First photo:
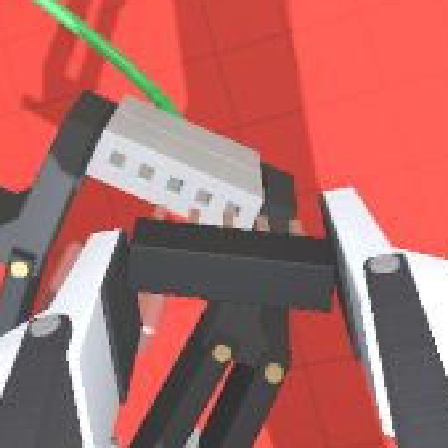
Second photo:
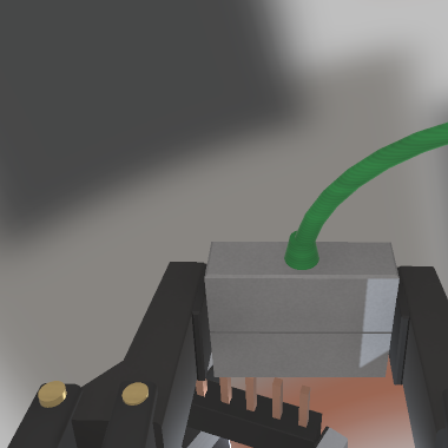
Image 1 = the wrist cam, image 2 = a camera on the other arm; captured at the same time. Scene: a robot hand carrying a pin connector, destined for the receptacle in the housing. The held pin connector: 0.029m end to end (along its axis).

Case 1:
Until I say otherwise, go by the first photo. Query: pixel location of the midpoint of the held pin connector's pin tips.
(227, 217)

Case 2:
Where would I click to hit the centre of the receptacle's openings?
(174, 186)

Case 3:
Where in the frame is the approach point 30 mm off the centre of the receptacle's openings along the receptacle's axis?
(162, 242)

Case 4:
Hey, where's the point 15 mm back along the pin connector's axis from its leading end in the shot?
(228, 246)

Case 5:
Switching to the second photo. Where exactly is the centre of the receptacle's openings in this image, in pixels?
(299, 356)

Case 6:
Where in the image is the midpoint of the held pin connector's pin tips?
(250, 374)

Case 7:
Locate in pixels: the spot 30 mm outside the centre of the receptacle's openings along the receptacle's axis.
(298, 423)

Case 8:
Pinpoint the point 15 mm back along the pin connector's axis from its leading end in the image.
(251, 405)

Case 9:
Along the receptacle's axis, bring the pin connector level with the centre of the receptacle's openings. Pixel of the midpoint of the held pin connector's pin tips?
(249, 348)

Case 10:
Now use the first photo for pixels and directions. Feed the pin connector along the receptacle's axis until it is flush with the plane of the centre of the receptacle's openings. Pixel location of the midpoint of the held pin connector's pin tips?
(227, 199)

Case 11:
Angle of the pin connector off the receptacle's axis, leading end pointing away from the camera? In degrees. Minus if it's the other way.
1

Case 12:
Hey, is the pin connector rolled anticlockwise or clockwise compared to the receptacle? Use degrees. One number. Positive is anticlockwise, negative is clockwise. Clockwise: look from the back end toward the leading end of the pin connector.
17

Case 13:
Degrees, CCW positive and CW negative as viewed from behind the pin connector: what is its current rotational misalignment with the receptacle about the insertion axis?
17°

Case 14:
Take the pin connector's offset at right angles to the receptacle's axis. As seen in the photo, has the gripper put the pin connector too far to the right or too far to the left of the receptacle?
It has put it too far to the right.

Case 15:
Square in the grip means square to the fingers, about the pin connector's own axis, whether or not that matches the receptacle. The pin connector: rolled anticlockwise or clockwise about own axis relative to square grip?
Clockwise

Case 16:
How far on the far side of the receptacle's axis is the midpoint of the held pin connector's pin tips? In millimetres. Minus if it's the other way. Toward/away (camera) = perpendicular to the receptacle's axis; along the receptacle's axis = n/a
1.7

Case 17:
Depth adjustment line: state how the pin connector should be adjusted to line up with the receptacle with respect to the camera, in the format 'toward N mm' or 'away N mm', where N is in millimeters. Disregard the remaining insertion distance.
toward 1.7 mm

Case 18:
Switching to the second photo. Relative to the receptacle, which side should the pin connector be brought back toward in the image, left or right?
Right
